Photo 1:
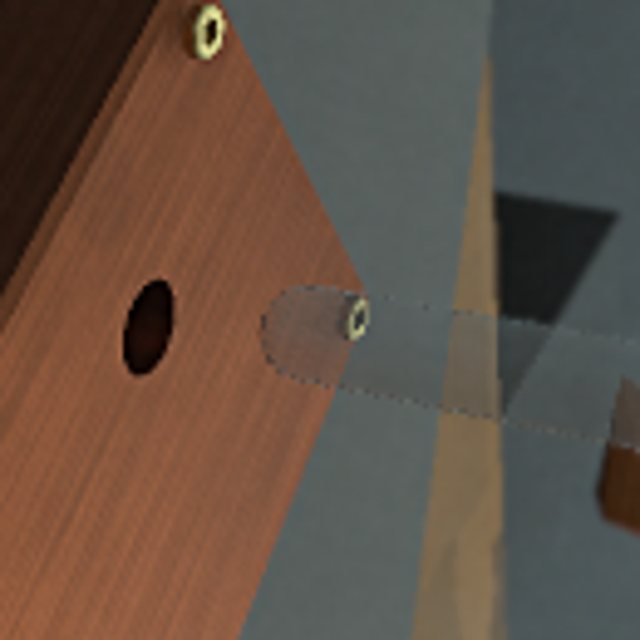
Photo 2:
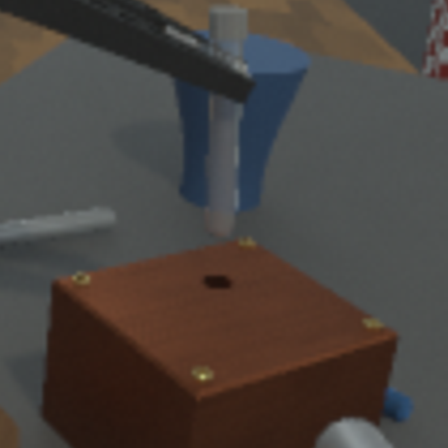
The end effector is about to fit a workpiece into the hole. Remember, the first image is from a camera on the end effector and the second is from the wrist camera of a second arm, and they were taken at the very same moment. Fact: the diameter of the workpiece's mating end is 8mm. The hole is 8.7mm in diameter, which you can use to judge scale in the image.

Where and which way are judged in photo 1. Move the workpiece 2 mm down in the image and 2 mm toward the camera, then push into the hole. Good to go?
Not yet. That move goes the wrong way. Tilt the workpiece's back end 6° away from the camera, pivoting on its tip. Move the workpiece 2 mm down in the image and 2 mm away from the camera. Then slide it straight in.
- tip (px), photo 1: (267, 325)
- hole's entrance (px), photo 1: (149, 327)
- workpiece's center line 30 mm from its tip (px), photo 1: (595, 387)
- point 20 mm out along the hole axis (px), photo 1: (354, 372)
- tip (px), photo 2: (219, 235)
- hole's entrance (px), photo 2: (217, 282)
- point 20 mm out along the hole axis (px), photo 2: (227, 214)
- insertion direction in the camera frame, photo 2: [-0.06, 0.90, 0.43]
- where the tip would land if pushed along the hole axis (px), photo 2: (213, 276)
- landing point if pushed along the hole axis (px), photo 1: (142, 298)
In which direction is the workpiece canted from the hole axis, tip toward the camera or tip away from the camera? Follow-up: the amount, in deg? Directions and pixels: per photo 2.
toward, 3°
